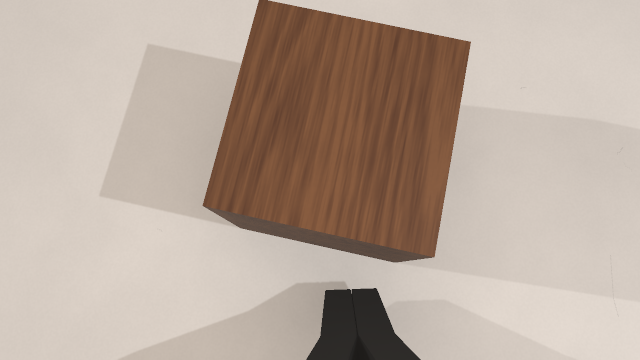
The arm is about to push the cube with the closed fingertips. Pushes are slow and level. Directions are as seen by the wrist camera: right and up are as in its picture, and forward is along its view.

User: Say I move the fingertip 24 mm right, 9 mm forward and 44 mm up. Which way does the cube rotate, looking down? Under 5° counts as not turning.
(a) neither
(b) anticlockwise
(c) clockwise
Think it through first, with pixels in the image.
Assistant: The push goes from [351, 315] to [422, 171].
In the image, it goes mostly up.
The center of mass is at [337, 150]. Projected to the push's height, it's at [334, 166].
The push's line passes right of the center of mass.
Pushing up, right of the center of mass, turns it counterclockwise.
Answer: b
